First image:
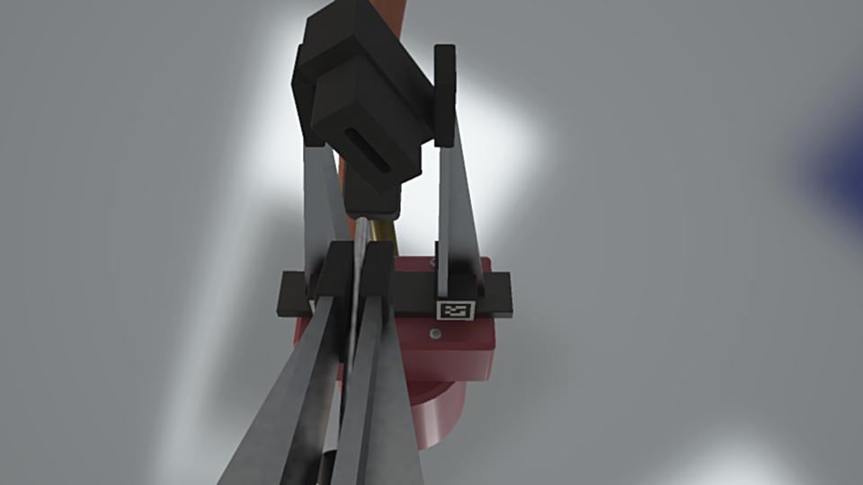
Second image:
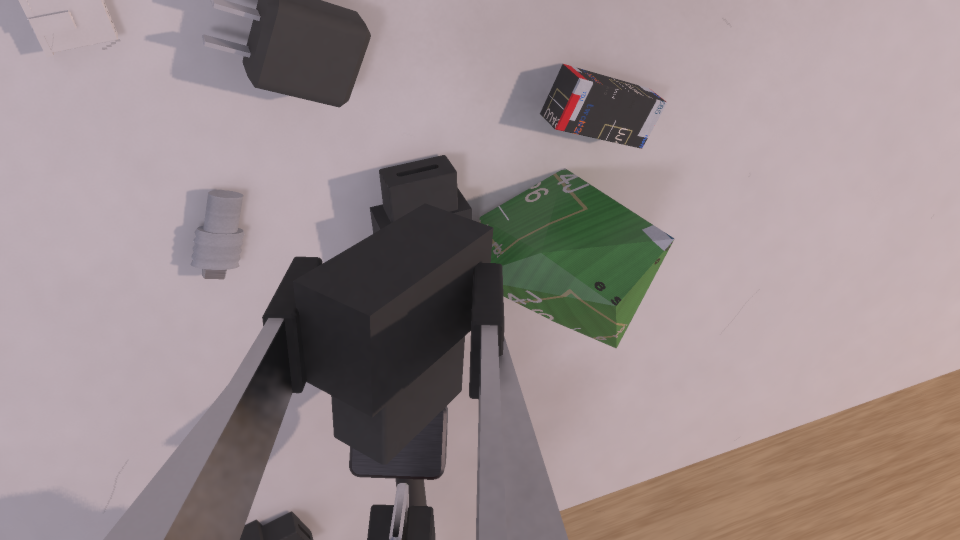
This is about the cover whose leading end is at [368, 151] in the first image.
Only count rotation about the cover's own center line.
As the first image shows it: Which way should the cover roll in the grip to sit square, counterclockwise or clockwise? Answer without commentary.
clockwise

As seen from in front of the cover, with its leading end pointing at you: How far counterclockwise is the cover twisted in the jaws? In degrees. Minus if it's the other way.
32

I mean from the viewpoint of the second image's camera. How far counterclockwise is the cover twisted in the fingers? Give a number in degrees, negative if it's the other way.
-32
